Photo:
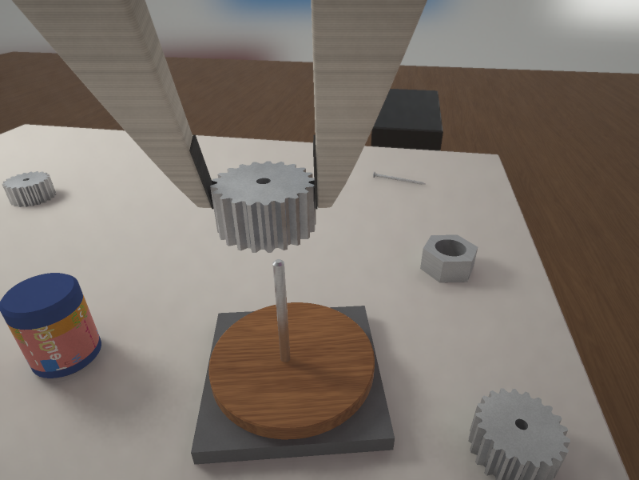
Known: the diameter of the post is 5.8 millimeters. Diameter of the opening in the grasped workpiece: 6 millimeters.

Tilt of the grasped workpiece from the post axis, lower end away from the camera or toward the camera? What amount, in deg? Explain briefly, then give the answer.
If it were straight, the grasped workpiece would be seen about 60° from end-on
It's seen about 60° from end-on
Its rear end leans 60 - 60 = 0°
Final answer: 0 deg

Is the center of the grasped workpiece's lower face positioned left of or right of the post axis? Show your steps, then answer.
Lower end at (267, 225), post at (278, 261)
Gap along the axis ≈ 24.9 mm
Pushed straight on, it lands at (271, 271)
Its miss has a component of 7.8 px left
Scale that way ≈ 2.09 px/mm
Offset = 7.8 / 2.09 = 3.7 mm
Final answer: left

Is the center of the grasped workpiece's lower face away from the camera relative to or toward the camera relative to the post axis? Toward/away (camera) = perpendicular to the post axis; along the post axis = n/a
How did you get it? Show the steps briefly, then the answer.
Lower end at (267, 225), post at (278, 261)
Gap along the axis ≈ 24.9 mm
Pushed straight on, it lands at (271, 271)
Its miss has a component of 9.6 px toward the camera
Scale that way ≈ 1.21 px/mm
Offset = 9.6 / 1.21 = 7.9 mm
Final answer: toward

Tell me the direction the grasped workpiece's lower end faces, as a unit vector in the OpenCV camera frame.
[0.00, 0.84, 0.54]

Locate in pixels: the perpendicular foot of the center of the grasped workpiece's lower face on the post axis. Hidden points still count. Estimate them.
(274, 216)
